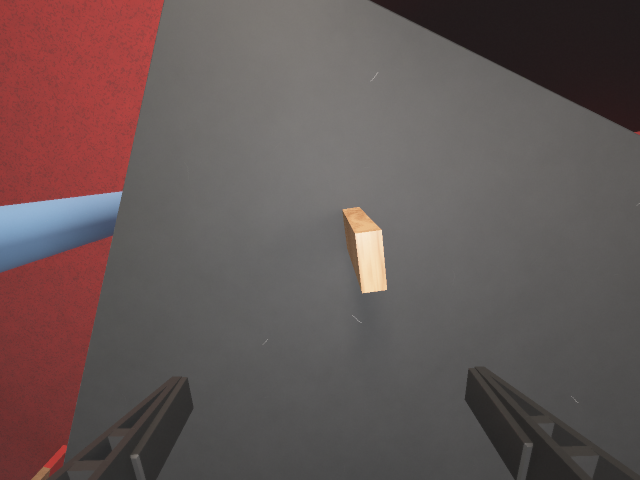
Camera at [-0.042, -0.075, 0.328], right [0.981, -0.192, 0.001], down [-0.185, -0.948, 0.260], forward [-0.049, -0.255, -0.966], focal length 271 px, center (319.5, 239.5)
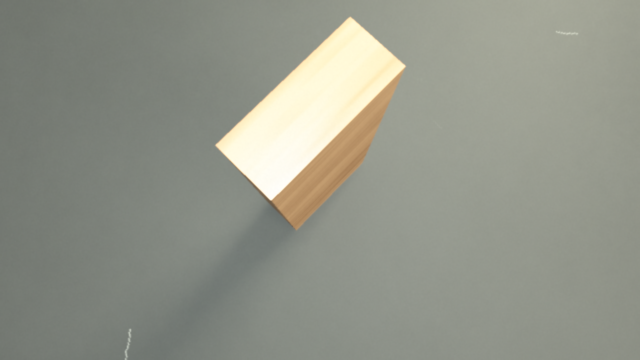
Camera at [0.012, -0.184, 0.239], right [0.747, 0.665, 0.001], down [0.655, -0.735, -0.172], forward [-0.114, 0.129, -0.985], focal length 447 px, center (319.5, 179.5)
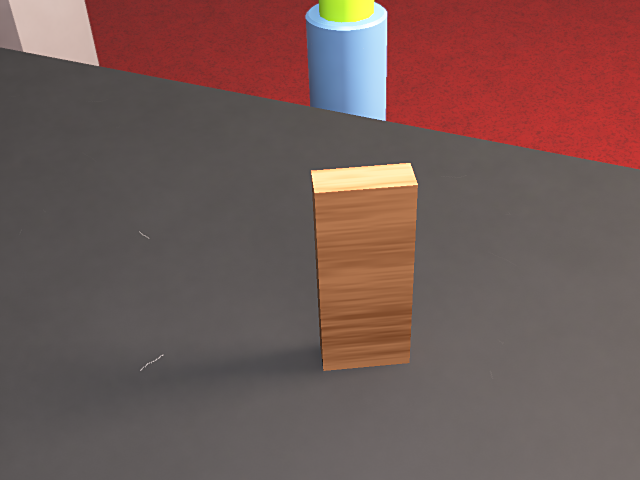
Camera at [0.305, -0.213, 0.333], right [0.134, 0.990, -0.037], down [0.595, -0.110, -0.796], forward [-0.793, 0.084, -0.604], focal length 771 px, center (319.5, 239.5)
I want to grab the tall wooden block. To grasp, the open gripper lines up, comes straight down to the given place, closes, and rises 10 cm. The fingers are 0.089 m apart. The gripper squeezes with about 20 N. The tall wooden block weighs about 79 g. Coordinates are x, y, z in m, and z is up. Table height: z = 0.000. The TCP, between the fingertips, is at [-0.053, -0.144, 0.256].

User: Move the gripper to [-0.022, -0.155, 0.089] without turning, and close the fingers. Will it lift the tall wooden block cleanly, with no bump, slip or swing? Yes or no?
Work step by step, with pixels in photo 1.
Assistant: Open fingertips: [309, 252] and [405, 248]
Their height above the table: 0.089 m
Way in: clear.
The fingers overlap it by 0.036 m from their tips.
Width at the pads: 0.023 m
Once gripped, the pads press on it head-on.
Weight: about 79 g
Center of mass: [360, 241], 0.001 m horizontally from the middle of where it's gripped
The pads can hold that.
Answer: Yes
